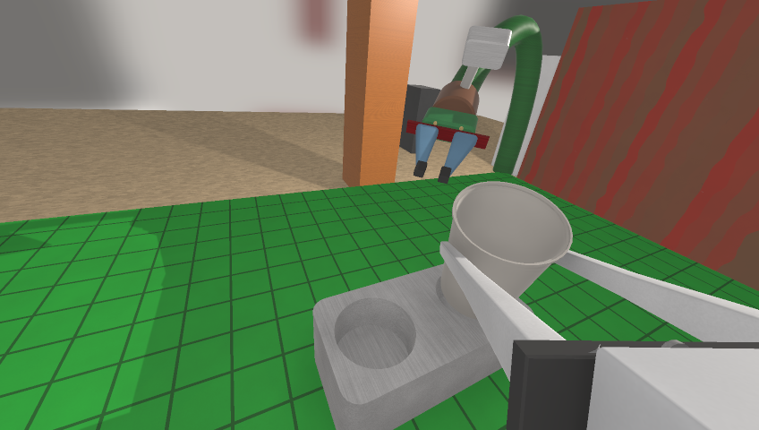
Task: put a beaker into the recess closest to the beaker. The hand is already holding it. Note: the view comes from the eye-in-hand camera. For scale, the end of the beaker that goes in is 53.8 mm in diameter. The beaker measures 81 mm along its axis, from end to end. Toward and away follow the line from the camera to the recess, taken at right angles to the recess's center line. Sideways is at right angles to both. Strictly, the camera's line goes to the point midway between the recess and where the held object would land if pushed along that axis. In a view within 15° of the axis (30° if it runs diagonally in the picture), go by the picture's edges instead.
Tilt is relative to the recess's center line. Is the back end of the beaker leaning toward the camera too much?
Yes
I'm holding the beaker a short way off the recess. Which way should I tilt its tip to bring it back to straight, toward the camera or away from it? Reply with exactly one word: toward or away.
toward
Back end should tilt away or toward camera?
away
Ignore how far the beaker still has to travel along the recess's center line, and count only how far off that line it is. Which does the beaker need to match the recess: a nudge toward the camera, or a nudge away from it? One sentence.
It needs a nudge away from the camera.
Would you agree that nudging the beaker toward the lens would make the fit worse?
Yes
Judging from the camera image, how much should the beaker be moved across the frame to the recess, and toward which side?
1.7 mm toward the left
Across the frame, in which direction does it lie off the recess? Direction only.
right
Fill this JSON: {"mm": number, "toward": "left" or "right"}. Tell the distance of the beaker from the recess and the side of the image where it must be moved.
{"mm": 1.7, "toward": "left"}
